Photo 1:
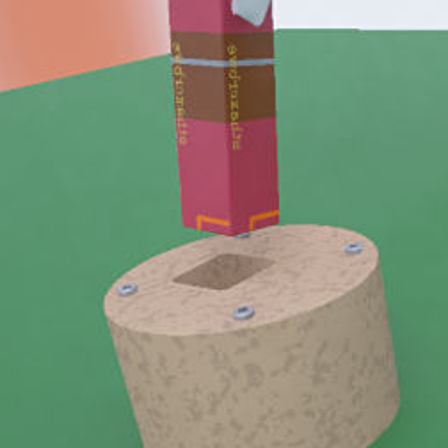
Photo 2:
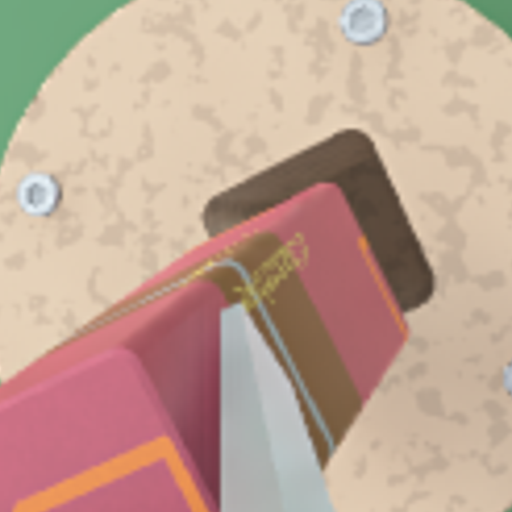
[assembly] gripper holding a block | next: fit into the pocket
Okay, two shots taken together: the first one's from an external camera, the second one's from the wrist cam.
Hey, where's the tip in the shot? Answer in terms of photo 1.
[231, 225]
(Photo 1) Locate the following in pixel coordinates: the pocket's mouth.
[224, 270]
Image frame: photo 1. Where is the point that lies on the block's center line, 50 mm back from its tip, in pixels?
[224, 70]
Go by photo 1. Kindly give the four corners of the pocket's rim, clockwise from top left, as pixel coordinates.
[167, 281], [225, 252], [280, 260], [224, 291]
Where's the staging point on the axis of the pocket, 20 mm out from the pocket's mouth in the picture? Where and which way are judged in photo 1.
[211, 214]
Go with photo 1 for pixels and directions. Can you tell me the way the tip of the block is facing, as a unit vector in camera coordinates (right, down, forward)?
[-0.02, 0.95, 0.31]
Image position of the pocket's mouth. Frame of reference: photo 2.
[316, 249]
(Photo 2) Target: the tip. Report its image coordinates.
[296, 295]
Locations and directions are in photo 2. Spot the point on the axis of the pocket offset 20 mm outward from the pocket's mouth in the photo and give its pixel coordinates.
[283, 252]
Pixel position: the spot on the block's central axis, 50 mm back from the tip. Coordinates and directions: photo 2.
[197, 395]
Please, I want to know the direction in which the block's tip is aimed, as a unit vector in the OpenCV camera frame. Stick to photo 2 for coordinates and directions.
[0.32, -0.30, 0.90]
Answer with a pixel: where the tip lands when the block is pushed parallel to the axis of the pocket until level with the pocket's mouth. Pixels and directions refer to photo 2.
[319, 291]
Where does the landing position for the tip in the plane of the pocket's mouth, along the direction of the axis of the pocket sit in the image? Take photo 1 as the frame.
[240, 265]
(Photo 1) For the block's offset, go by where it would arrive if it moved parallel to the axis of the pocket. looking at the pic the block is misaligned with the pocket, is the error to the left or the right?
to the right
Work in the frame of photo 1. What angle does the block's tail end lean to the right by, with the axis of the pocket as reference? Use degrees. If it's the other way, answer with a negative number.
9
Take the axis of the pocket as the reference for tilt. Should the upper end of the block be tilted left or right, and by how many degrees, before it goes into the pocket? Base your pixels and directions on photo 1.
Left, 9 degrees
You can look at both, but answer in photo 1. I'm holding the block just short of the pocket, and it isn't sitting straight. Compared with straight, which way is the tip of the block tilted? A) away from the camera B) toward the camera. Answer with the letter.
B
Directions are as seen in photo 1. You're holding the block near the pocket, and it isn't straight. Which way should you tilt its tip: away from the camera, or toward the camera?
away
